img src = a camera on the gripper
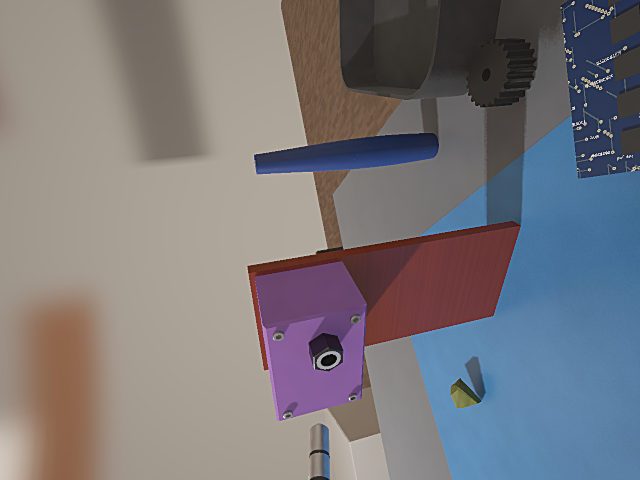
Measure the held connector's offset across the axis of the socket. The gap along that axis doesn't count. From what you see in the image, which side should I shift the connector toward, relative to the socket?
The right
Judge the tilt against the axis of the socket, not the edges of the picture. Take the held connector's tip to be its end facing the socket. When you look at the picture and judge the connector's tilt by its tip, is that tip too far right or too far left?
The tip is too far right.
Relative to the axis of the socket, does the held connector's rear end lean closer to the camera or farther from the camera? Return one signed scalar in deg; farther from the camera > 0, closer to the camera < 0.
-6
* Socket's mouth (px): [328, 360]
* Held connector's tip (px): [319, 427]
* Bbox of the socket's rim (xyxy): [320, 354, 336, 366]
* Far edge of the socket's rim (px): [330, 365]
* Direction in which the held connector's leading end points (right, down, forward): [0.00, -0.44, 0.90]
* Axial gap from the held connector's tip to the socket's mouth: 25 mm
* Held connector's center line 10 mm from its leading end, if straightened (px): [327, 458]
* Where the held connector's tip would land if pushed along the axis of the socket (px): [303, 367]
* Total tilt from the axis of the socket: 15 deg
